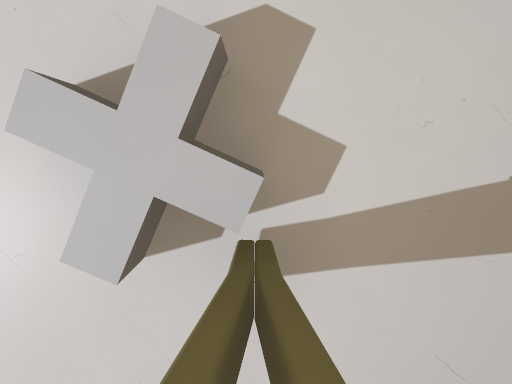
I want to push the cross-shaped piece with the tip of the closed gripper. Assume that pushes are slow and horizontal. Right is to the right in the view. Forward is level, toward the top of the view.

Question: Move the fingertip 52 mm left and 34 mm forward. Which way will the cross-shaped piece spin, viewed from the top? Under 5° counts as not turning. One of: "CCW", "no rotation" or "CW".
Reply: CW

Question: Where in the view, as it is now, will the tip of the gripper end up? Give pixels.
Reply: (121, 180)

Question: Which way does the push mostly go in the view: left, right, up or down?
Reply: left
